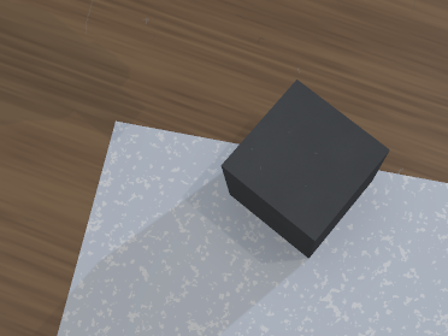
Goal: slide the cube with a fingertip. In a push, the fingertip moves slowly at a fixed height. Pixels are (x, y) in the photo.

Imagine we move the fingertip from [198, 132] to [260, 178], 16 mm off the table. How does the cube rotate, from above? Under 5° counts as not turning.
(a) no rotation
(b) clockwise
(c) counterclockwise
c
